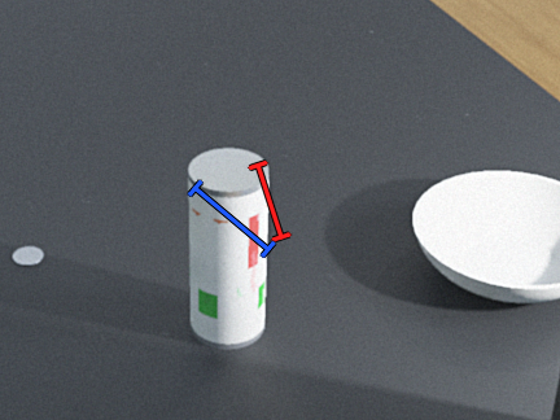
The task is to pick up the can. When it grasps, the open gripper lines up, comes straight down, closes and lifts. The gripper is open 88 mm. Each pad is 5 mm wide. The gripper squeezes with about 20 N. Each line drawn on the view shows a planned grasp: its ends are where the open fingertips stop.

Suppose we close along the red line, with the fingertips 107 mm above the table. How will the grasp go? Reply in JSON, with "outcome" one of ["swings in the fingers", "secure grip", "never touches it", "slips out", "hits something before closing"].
{"outcome": "slips out"}
